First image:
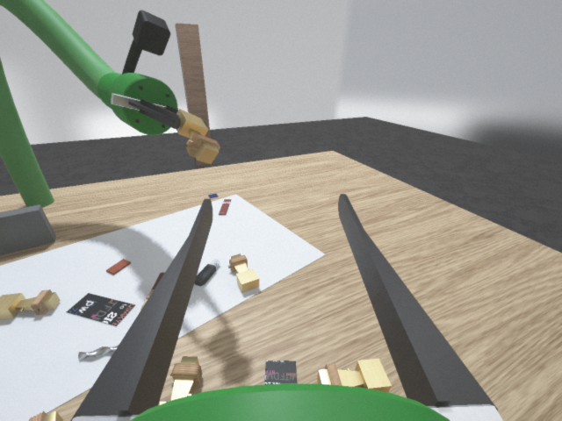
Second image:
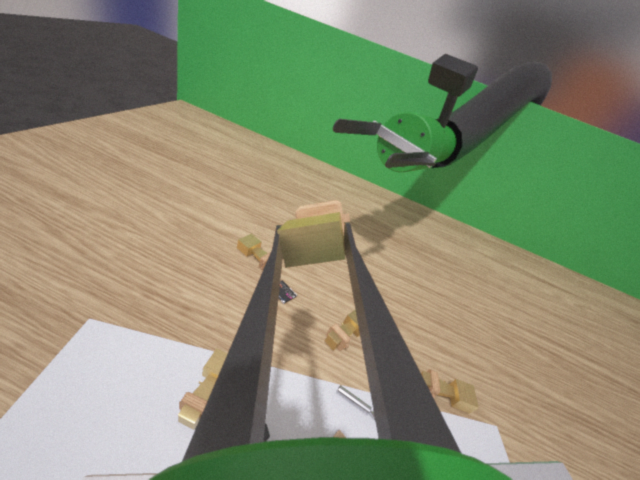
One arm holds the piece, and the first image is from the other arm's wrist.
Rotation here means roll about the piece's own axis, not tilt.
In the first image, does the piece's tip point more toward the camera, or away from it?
Toward

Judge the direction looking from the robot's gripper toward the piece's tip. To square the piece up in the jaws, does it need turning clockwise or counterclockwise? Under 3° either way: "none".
Clockwise
